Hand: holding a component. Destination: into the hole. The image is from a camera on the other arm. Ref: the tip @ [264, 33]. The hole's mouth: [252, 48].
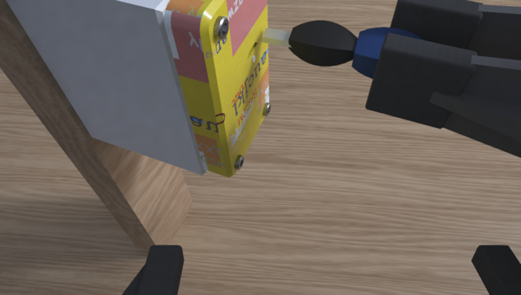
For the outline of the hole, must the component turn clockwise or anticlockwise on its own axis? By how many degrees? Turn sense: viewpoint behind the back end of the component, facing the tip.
Clockwise, 4 degrees
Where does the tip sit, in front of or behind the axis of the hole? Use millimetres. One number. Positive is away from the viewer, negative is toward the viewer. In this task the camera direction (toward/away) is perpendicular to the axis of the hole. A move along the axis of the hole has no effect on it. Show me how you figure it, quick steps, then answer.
Tip at [264, 33], hole at [252, 48]
Gap along the axis ≈ 1.4 mm
Pushed straight in, it lands at [259, 32]
Its miss has a component of 3.5 px away from the viewer
Scale that way ≈ 1.12 px/mm
Offset = 3.5 / 1.12 = 3.1 mm
=> 3.1
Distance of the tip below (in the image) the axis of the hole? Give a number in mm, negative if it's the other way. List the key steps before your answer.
Tip at [264, 33], hole at [252, 48]
Gap along the axis ≈ 1.4 mm
Pushed straight in, it lands at [259, 32]
Its miss has a component of 17.7 px toward the top of the picture
Scale that way ≈ 3.61 px/mm
Offset = 17.7 / 3.61 = 4.9 mm
=> -4.9
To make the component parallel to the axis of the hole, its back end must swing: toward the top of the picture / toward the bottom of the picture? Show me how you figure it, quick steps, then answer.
Tip at [264, 33]
30 mm back along its center line: [369, 51]
If it were straight, that would be at [367, 58]
The difference has a component of 7.0 px toward the top of the picture
At about 3.85 px/mm, that's 7.0 / 3.85 = 1.8 mm
Its back end leans asin(1.8 / 30) = 3° that way, so its tip points toward the bottom of the picture
=> Down
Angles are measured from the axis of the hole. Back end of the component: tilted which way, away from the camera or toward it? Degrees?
Away from the camera, 4°
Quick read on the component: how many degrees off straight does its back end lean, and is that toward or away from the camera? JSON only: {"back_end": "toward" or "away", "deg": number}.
{"back_end": "away", "deg": 4}
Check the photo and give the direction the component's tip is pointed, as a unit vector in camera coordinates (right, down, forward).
[-0.95, -0.22, 0.20]
